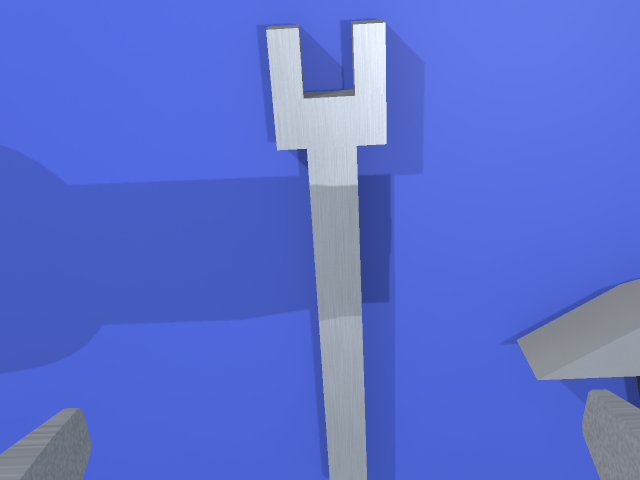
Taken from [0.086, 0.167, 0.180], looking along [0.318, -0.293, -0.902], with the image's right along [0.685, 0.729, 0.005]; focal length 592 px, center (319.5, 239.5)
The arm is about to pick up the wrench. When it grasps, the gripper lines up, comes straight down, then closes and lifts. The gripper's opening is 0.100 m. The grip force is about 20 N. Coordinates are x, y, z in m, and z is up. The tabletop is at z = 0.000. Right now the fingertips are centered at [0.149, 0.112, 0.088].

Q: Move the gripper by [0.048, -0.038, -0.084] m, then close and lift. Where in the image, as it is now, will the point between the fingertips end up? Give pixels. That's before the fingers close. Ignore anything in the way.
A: [339, 385]

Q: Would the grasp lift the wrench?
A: Yes

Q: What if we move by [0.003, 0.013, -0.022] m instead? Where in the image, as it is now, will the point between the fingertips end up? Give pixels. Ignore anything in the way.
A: [381, 327]

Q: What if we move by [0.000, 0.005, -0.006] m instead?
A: [352, 384]

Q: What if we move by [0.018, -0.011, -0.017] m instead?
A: [349, 435]

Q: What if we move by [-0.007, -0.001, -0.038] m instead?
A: [308, 300]

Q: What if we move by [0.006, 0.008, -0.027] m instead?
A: [374, 335]

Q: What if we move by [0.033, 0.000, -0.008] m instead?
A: [430, 472]
